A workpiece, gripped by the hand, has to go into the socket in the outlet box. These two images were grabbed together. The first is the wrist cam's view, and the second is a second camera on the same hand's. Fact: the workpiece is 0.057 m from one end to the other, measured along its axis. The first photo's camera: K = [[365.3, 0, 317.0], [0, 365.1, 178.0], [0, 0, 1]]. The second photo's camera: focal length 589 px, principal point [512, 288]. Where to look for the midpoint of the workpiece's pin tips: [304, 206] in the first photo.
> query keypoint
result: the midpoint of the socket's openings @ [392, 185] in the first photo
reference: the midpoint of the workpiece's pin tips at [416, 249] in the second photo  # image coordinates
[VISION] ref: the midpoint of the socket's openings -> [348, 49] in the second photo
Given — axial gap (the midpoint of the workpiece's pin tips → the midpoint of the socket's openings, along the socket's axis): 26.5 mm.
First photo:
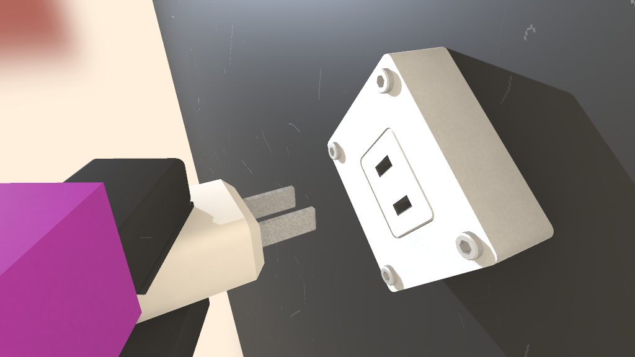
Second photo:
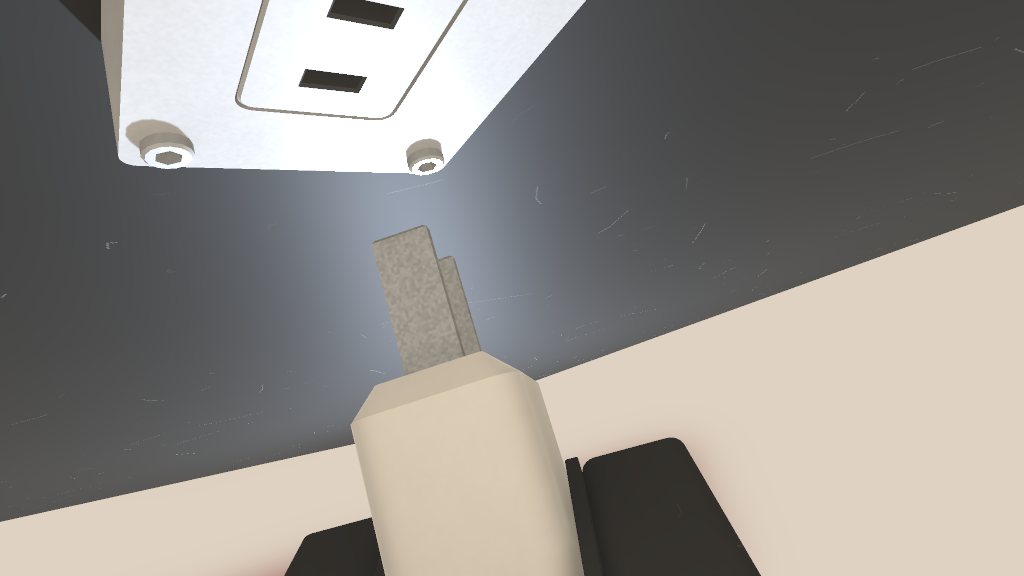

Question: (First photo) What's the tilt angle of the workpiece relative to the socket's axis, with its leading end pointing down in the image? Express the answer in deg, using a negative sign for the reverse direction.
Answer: 0
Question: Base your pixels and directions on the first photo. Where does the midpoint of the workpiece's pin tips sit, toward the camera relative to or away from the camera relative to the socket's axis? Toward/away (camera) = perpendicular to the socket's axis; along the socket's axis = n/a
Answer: away
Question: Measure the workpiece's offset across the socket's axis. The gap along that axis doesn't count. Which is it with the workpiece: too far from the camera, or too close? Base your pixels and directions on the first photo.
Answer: Too far from the camera, 3.7 mm.
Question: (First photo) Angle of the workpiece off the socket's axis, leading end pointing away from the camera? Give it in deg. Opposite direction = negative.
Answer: 0
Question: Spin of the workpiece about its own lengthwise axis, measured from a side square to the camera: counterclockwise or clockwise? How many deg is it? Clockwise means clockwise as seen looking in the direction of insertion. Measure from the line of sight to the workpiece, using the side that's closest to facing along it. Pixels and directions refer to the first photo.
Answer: 34 degrees clockwise
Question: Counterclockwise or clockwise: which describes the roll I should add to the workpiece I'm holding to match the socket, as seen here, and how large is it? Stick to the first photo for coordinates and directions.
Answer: Clockwise, 41°.
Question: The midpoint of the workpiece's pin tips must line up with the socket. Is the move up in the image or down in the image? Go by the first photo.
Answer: down
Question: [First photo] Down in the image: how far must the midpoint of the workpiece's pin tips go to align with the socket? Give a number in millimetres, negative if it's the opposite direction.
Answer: 1.6
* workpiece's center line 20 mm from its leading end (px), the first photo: [231, 227]
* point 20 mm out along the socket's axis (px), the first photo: [332, 204]
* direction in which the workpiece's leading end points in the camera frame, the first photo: [0.89, -0.24, 0.39]
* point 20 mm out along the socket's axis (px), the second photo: [386, 191]
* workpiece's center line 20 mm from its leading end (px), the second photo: [461, 412]
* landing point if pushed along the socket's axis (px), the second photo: [365, 65]
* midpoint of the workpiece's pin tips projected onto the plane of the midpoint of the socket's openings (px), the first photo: [384, 182]
